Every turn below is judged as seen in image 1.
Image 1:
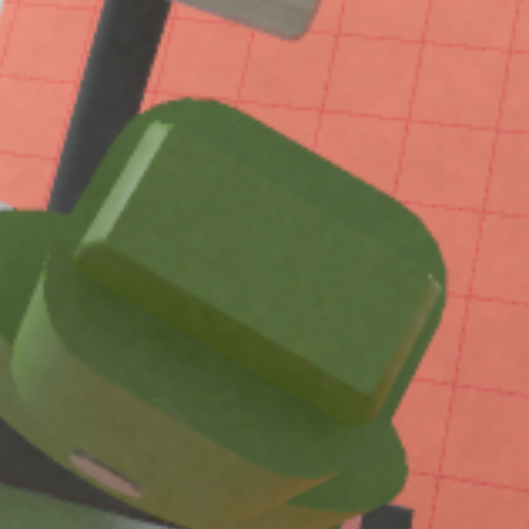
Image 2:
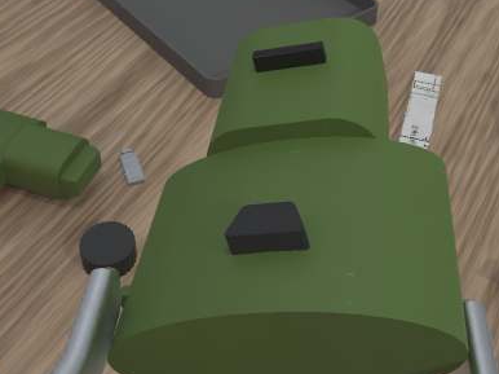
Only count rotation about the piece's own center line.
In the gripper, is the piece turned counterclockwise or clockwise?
Clockwise
